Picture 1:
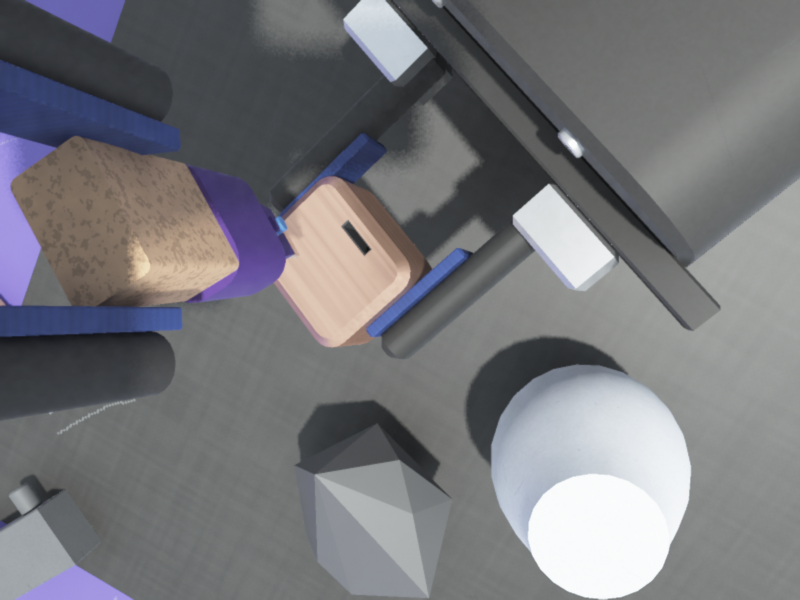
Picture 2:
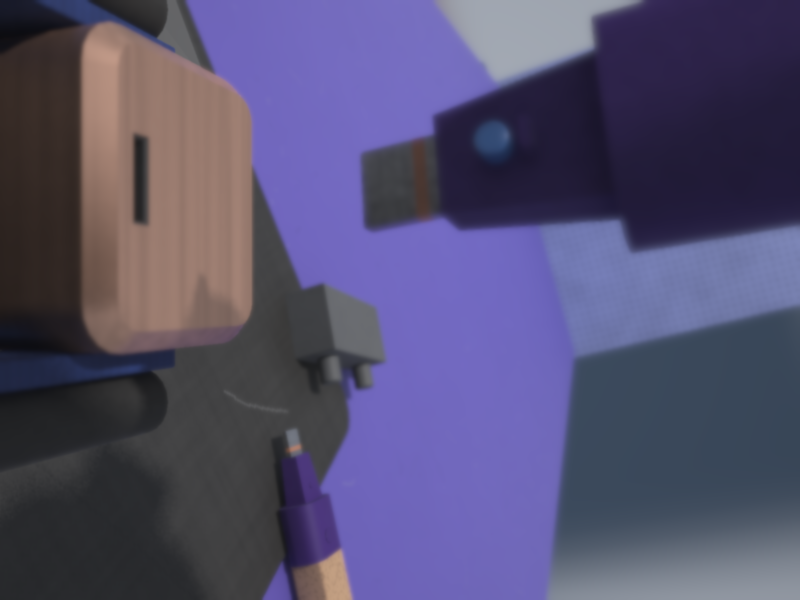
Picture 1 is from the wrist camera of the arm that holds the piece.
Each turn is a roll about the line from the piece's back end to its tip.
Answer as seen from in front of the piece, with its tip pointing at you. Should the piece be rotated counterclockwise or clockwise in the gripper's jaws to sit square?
Counterclockwise
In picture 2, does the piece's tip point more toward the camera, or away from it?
Away
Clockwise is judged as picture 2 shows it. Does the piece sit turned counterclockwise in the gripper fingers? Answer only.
Yes
